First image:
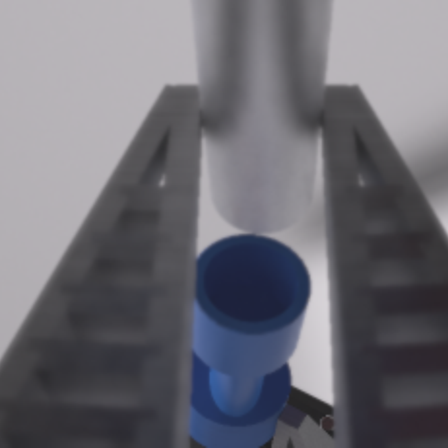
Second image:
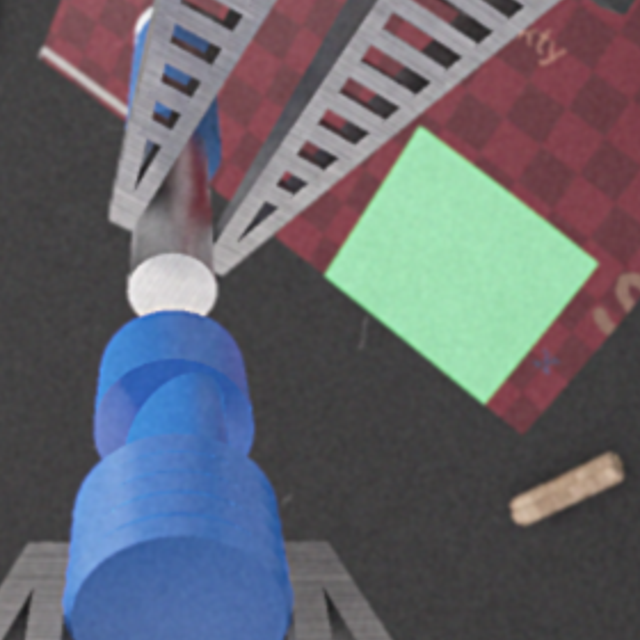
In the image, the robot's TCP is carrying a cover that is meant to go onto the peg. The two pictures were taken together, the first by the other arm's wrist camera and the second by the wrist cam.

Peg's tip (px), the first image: (261, 187)
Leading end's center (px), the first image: (250, 281)
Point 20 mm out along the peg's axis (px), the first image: (261, 243)
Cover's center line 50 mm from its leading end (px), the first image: (232, 398)
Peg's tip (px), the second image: (172, 291)
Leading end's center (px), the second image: (172, 375)
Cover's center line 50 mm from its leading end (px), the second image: (178, 584)
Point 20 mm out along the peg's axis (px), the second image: (172, 360)
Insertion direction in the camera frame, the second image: [-0.01, -0.58, 0.82]
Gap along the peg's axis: 29 mm
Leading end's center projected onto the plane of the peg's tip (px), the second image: (172, 271)
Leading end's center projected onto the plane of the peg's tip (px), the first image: (248, 208)

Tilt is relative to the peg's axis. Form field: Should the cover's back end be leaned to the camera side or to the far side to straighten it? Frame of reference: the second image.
The back end should be leaned 12° to the far side.

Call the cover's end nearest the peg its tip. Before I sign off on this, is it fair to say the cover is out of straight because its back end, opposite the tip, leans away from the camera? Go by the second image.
No

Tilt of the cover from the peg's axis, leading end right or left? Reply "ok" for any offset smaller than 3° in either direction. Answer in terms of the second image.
ok

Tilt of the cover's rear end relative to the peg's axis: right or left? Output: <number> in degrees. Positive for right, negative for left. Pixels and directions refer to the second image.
1

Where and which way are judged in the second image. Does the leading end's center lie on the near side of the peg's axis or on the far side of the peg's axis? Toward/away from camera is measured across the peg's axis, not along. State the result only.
Near side

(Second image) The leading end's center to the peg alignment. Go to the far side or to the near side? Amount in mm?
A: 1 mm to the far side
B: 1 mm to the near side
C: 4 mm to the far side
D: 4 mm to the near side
C

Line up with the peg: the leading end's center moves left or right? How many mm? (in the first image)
Right, 2 mm

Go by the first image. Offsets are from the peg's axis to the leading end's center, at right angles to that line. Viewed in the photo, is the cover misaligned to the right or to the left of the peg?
Left
